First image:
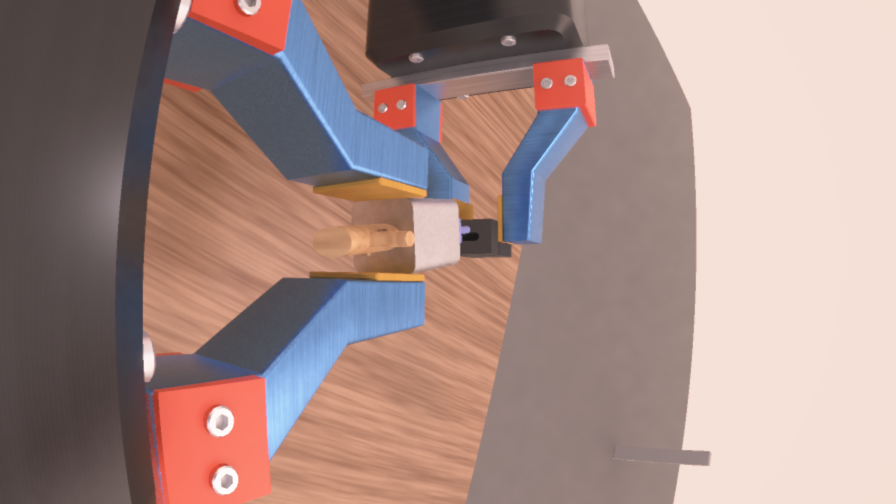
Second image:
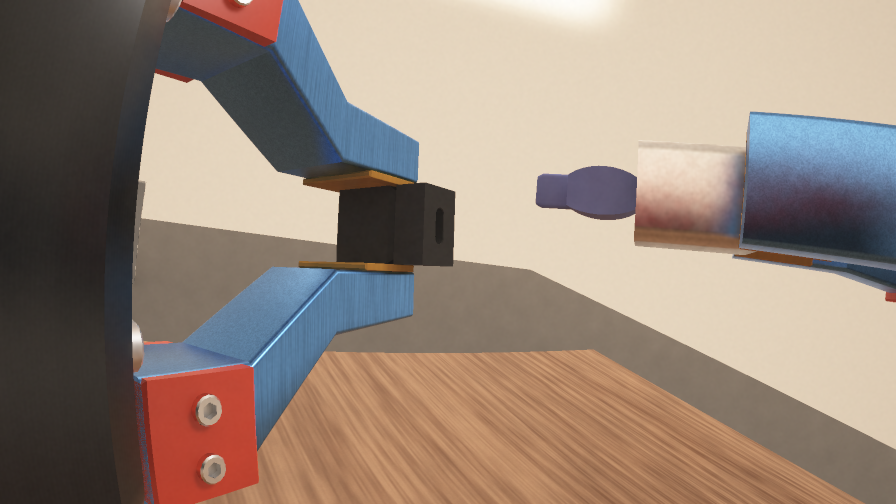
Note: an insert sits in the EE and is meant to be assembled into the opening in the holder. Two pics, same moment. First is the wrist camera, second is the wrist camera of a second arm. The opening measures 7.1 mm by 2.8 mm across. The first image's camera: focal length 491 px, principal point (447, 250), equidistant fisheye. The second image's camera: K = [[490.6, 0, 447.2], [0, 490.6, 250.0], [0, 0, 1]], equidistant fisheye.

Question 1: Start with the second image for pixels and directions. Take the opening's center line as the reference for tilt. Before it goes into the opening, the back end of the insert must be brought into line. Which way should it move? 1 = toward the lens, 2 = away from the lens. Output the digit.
1
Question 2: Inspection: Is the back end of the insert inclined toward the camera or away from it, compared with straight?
The back end is inclined 7° away from the camera.
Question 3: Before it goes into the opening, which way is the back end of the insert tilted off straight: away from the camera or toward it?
The back end is tilted 7° away from the camera.
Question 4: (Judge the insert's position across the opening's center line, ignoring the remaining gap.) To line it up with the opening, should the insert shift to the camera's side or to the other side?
the camera's side
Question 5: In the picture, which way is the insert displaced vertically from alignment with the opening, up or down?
Up
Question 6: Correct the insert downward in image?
Yes
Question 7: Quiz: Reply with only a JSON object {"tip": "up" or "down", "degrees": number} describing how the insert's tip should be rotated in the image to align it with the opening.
{"tip": "down", "degrees": 5}
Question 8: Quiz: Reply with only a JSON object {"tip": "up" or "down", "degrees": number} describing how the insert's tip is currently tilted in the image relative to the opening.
{"tip": "up", "degrees": 5}
